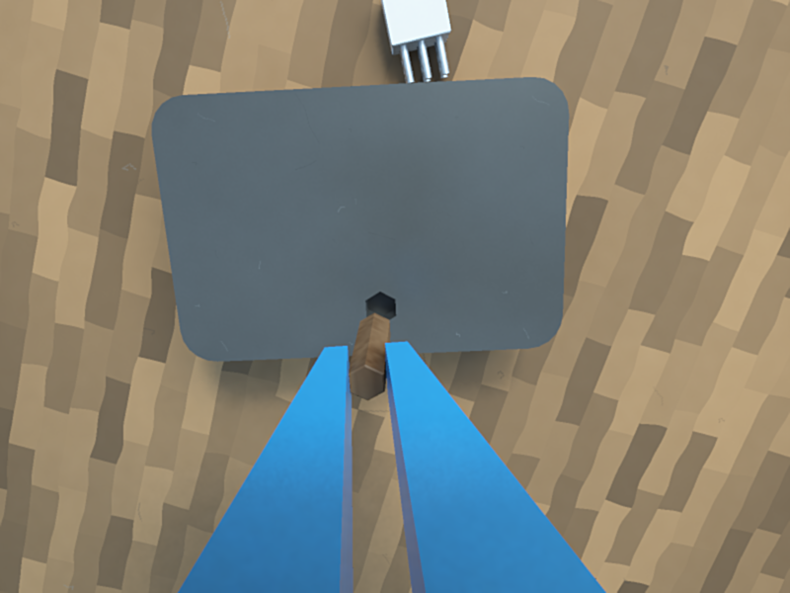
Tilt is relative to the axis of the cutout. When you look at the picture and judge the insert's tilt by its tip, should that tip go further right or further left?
The tip should go further left.
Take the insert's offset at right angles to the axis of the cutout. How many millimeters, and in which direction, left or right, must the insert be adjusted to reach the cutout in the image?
0.8 mm, right
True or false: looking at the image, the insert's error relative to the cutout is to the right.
False
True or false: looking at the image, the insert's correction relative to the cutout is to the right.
True
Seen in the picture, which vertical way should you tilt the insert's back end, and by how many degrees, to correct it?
Up, 9°
